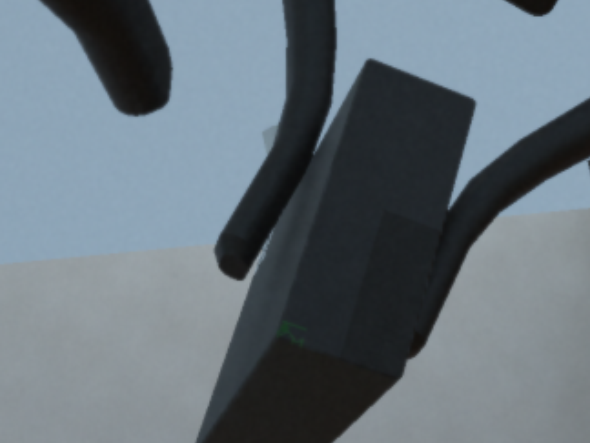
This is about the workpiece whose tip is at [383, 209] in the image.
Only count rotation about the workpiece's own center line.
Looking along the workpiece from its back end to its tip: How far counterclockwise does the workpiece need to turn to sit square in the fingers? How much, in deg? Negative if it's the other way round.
+10
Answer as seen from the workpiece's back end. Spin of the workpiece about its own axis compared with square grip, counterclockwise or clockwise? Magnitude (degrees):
clockwise, 10°
